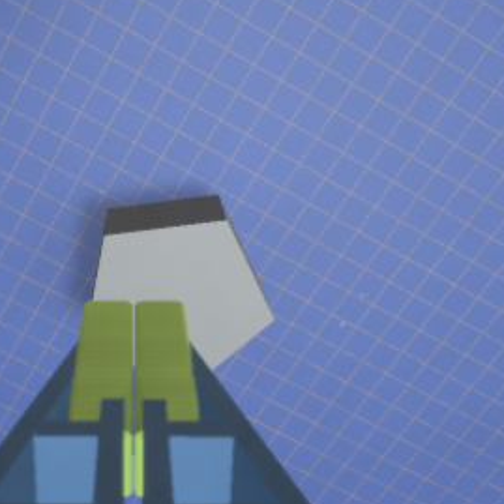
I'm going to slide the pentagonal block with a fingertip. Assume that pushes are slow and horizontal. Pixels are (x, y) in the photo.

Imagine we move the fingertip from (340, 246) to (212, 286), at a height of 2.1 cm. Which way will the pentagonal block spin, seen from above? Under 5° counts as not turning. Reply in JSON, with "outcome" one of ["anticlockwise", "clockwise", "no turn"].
{"outcome": "no turn"}

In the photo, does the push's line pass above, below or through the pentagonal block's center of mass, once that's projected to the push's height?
Through it
